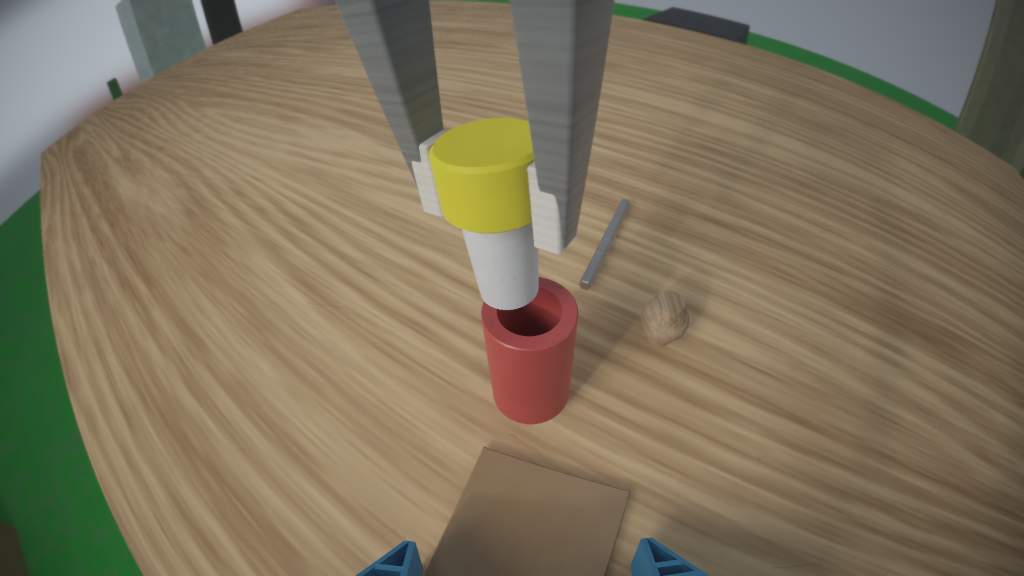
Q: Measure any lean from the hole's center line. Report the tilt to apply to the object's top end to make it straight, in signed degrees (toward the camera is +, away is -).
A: +2°
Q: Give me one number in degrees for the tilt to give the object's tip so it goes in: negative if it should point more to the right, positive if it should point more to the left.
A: +3°
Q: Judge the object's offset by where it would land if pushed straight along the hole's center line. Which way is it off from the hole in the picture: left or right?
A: Left
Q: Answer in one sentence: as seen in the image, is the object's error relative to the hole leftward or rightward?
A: Its error is leftward.
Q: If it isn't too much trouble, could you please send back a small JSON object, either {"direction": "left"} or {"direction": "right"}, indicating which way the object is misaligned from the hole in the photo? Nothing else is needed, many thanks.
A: {"direction": "left"}
